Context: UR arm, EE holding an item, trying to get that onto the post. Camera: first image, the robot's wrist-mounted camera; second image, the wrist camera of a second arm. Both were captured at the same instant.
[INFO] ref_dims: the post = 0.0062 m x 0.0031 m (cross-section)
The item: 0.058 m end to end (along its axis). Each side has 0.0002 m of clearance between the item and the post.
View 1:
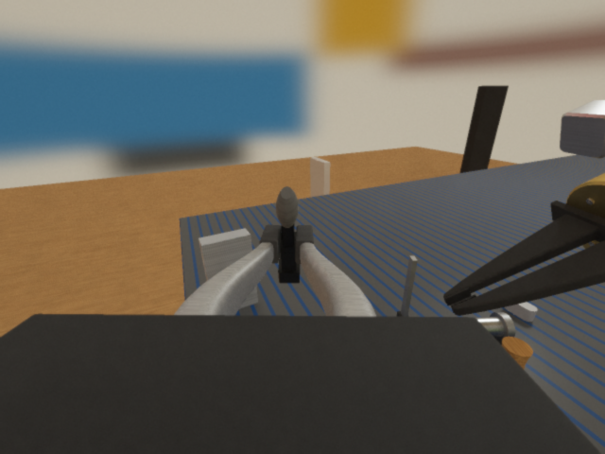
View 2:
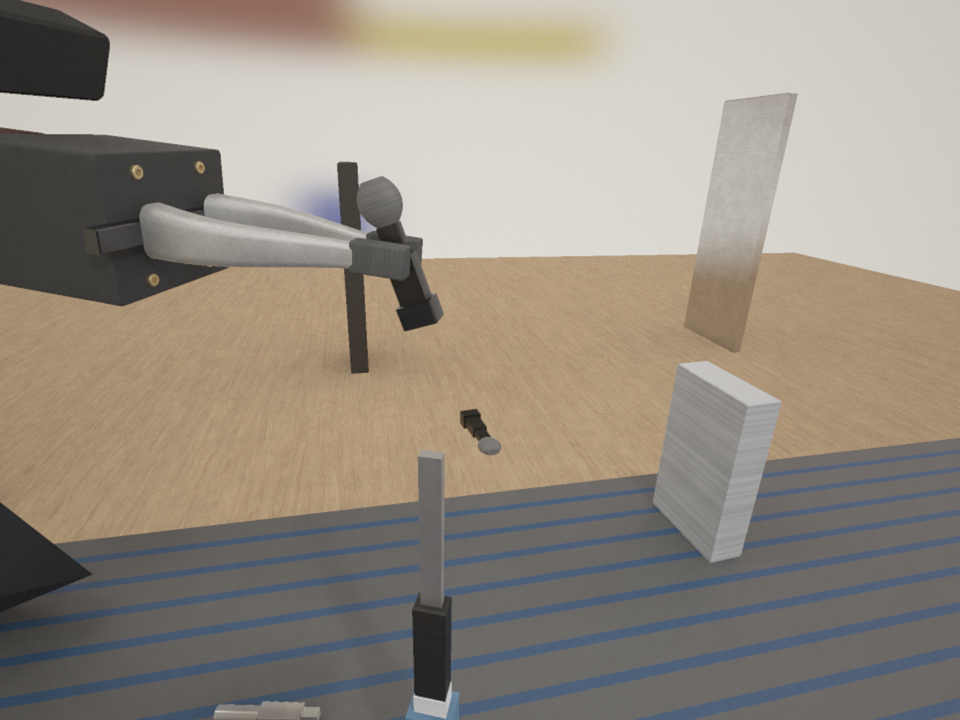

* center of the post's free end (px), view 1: (413, 258)
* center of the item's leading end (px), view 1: (289, 272)
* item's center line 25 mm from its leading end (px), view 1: (288, 243)
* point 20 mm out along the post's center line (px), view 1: (418, 231)
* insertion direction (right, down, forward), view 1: [0.02, 0.91, 0.41]
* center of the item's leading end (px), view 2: (424, 323)
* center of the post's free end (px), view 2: (431, 454)
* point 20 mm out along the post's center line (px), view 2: (430, 383)
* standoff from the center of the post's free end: 7.4 mm
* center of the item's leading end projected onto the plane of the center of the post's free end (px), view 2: (424, 340)
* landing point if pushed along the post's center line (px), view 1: (290, 283)

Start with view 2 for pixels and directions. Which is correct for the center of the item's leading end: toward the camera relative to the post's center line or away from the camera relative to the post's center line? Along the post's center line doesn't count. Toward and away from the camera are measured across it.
away

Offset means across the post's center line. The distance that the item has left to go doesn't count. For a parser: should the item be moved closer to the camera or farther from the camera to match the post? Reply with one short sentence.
It should be moved closer to the camera.

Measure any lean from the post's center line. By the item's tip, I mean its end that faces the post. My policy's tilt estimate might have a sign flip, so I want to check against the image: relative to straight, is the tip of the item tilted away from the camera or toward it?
The tip is tilted toward the camera.

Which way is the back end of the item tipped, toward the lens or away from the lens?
Away from the lens

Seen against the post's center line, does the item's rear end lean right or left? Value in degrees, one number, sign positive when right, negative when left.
-19

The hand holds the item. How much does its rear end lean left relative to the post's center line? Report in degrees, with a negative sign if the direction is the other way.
19

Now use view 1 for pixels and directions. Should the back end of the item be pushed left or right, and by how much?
Left, 6°

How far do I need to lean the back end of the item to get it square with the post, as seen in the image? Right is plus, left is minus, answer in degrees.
-6°

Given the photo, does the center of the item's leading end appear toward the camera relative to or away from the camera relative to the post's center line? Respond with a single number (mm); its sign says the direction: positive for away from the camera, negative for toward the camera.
-42.7

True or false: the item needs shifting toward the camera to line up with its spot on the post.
False

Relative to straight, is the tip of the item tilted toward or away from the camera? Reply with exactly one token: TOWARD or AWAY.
AWAY

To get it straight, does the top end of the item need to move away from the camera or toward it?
Away
